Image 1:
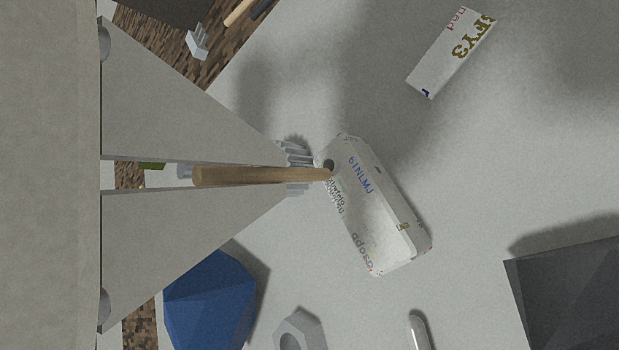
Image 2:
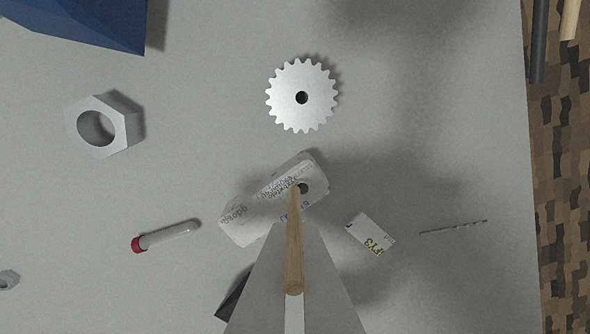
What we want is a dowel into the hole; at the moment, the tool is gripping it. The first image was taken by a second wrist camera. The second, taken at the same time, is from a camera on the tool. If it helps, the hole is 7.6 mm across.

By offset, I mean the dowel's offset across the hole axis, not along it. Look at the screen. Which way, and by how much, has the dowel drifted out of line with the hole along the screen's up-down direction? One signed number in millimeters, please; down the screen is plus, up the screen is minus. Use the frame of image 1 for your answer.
+4.7 mm
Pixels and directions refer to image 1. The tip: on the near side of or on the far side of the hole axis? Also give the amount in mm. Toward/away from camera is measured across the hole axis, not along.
0.5 mm to the near side
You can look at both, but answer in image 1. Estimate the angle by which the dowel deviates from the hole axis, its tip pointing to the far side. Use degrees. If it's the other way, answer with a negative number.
2.5
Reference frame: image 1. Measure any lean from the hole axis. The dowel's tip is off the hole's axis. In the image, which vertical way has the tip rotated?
Up
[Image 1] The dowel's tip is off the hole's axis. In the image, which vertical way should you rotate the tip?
Down
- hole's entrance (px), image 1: (328, 165)
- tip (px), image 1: (325, 174)
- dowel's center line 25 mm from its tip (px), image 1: (292, 174)
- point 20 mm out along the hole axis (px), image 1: (302, 163)
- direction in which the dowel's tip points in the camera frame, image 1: [0.64, -0.01, 0.77]
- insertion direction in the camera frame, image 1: [0.67, 0.04, 0.74]
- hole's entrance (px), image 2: (302, 188)
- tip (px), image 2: (294, 190)
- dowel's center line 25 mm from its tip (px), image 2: (294, 214)
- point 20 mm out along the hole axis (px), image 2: (304, 204)
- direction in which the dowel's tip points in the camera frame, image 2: [0.00, -0.36, 0.93]
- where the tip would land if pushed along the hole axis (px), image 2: (294, 189)
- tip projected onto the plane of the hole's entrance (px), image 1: (328, 174)
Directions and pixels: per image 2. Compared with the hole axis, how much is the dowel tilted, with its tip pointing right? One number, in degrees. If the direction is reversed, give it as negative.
2.8
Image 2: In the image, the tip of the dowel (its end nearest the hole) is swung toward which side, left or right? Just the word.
right
